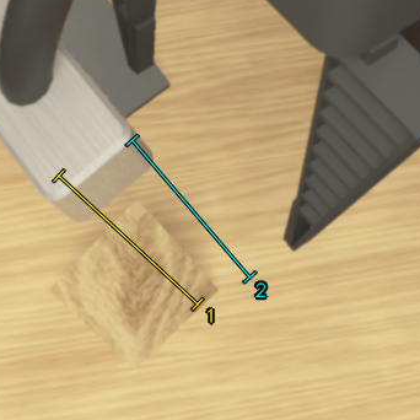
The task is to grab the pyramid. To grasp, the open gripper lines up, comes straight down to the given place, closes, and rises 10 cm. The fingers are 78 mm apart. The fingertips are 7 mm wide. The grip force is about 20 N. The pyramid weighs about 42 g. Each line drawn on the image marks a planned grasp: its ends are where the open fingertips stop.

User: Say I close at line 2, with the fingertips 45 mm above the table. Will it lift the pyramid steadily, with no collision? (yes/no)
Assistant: no
